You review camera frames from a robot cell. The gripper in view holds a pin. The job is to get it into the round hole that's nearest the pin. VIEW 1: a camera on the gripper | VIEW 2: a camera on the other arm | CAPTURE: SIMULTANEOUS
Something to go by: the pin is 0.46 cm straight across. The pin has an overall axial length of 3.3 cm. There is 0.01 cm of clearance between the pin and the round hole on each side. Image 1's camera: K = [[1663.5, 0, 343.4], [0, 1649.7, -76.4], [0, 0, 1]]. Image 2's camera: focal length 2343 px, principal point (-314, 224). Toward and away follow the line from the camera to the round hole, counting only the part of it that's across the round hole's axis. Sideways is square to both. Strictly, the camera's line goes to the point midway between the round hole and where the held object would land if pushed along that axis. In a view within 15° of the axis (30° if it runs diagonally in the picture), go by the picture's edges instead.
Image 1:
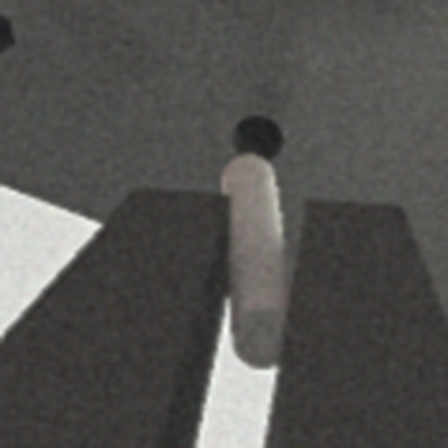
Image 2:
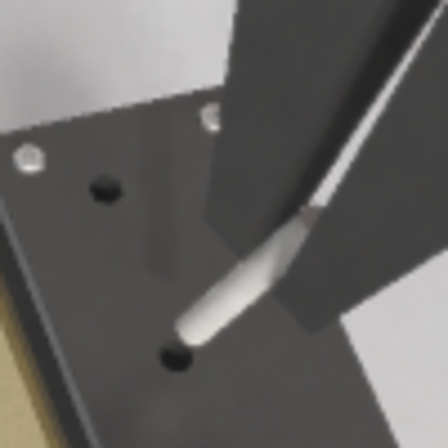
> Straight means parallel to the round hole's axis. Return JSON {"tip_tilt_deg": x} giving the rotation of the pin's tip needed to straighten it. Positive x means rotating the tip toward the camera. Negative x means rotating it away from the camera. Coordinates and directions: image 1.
{"tip_tilt_deg": 10}
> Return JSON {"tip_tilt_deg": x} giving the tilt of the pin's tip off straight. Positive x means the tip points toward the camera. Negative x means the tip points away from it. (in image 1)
{"tip_tilt_deg": -10}
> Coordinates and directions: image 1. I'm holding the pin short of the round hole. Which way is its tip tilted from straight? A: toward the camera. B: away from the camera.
B
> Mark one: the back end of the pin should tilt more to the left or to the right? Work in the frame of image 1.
left
